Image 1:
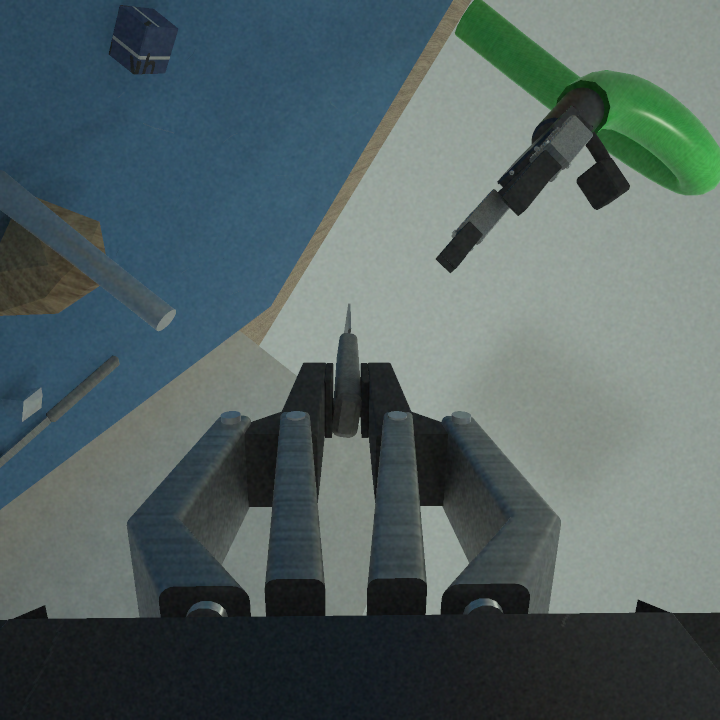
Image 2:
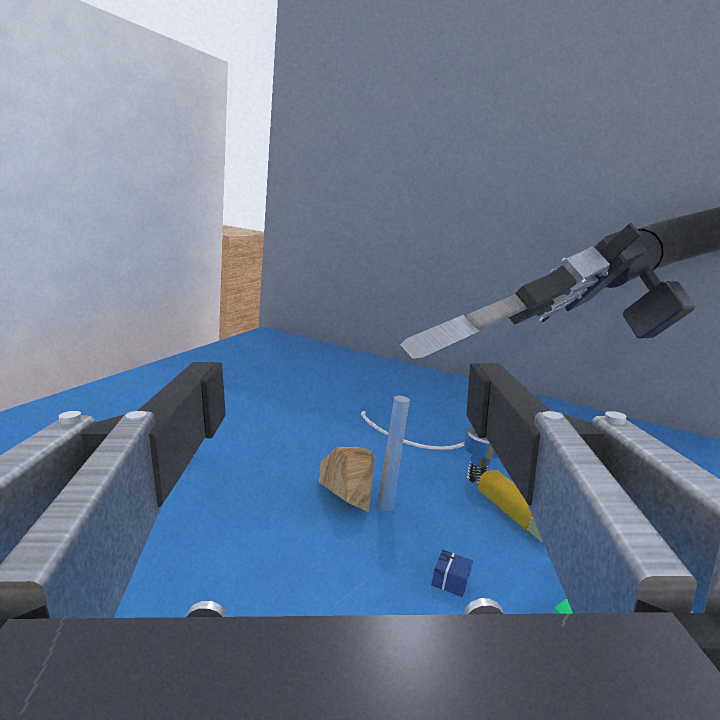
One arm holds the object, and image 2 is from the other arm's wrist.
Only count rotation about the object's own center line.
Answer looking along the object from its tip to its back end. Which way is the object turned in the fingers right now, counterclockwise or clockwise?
Counterclockwise
